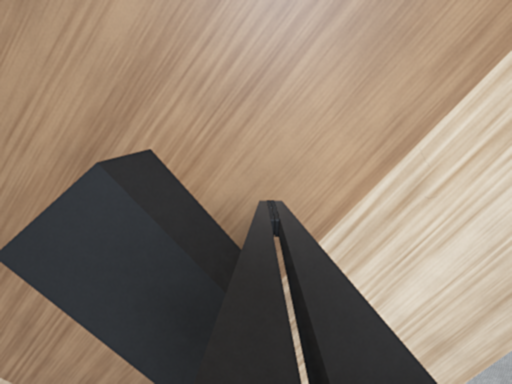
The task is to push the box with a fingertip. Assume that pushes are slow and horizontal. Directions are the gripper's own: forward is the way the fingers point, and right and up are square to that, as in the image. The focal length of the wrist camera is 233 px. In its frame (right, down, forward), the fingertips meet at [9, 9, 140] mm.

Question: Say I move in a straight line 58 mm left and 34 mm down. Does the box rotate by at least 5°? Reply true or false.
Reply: false
